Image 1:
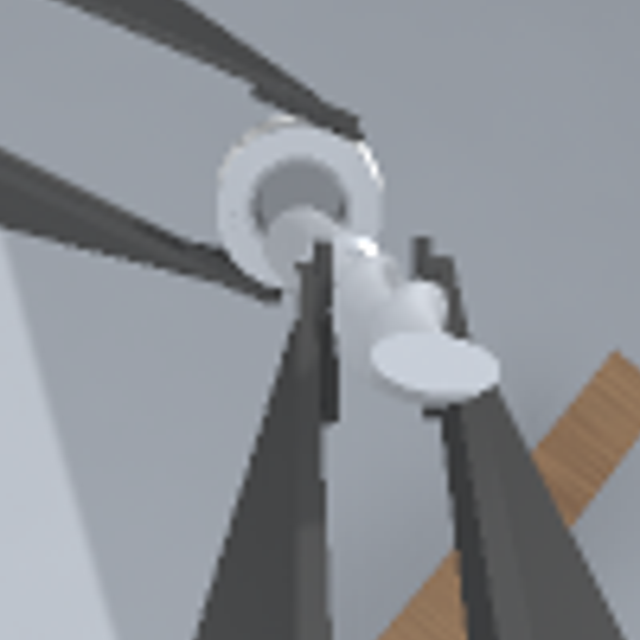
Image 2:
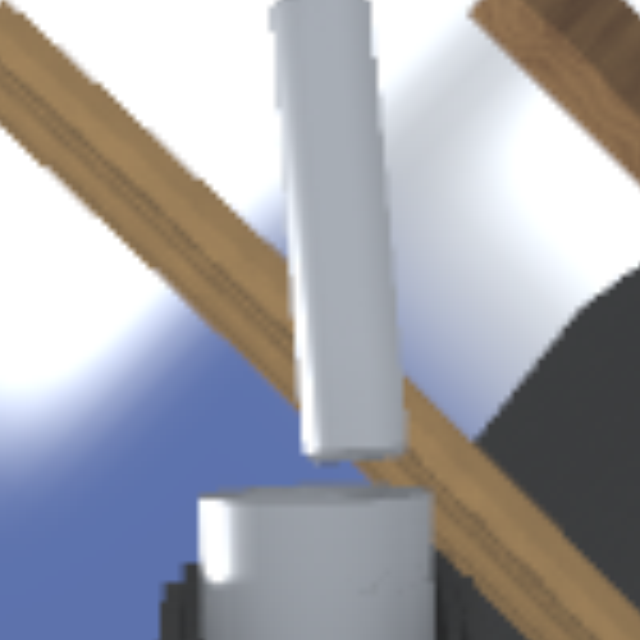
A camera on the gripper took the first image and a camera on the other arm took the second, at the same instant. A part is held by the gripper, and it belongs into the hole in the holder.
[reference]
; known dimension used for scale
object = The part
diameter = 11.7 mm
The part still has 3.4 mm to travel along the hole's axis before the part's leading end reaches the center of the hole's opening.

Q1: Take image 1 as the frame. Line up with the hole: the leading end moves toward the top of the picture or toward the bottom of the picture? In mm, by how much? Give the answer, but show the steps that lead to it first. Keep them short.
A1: Leading end at (299, 245), hole at (298, 209)
Gap along the axis ≈ 3.4 mm
Pushed straight in, it lands at (300, 243)
Its miss has a component of 33.6 px toward the bottom of the picture
Scale that way ≈ 6.38 px/mm
Offset = 33.6 / 6.38 = 5.3 mm
Answer: Up, 5.3 mm
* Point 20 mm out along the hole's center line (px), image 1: (298, 219)
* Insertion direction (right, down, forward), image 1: [-0.01, -0.17, 0.99]
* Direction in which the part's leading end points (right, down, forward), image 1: [-0.11, -0.17, 0.98]
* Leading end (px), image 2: (356, 460)
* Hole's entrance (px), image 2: (315, 493)
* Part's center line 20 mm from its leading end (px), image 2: (342, 283)
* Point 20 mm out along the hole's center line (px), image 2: (310, 312)
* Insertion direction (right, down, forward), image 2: [0.03, 0.98, 0.20]
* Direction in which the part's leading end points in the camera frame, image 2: [0.07, 0.99, 0.11]
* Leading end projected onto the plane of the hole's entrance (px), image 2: (356, 490)
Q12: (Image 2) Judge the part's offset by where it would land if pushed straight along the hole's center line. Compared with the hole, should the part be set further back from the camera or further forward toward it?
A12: Further forward
